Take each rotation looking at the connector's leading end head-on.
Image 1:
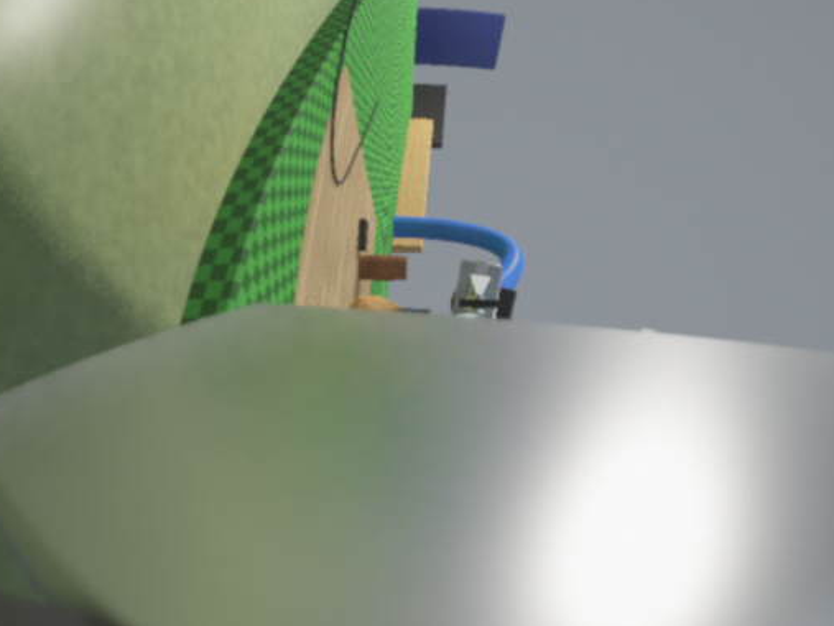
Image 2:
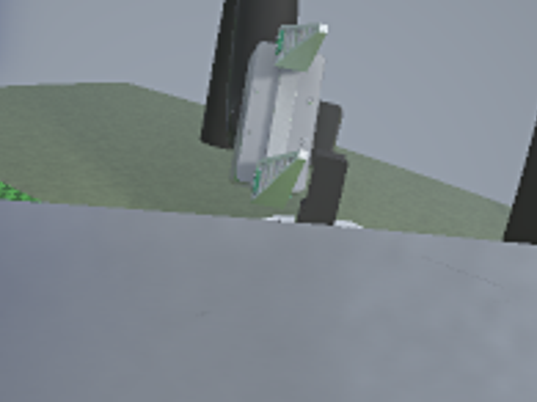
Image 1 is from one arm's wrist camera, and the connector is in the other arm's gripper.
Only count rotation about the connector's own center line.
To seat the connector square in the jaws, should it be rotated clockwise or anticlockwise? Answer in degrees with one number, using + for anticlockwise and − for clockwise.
-8
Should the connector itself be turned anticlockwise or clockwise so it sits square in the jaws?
clockwise
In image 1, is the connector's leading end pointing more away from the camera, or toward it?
toward
